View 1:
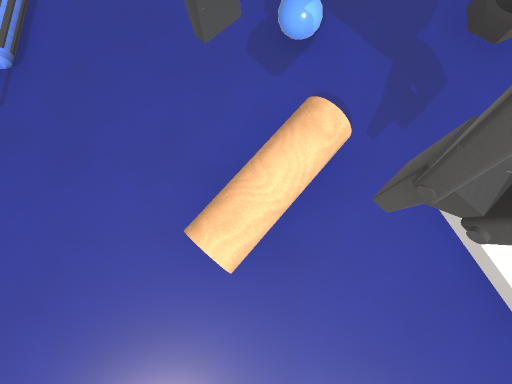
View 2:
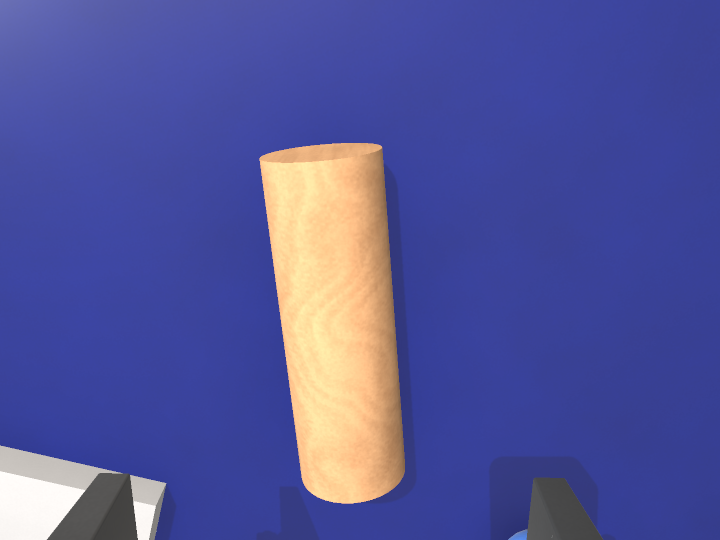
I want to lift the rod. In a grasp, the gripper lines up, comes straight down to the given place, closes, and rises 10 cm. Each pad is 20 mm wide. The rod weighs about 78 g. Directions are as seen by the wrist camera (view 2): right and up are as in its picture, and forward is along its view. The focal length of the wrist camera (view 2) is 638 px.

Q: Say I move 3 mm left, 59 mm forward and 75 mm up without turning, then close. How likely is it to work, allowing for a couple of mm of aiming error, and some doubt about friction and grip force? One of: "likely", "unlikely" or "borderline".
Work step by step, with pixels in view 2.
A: Open fingertips: [190, 206] and [470, 209]
Their height above the table: 18 mm
Way in: clear.
The fingers overlap it by 20 mm from their tips.
Width at the pads: 39 mm
Once gripped, the pads press on it about 5° from head-on.
Weight: about 78 g
Center of mass: [338, 323], 40 mm horizontally from the middle of where it's gripped
The pads can hold that.
Answer: likely
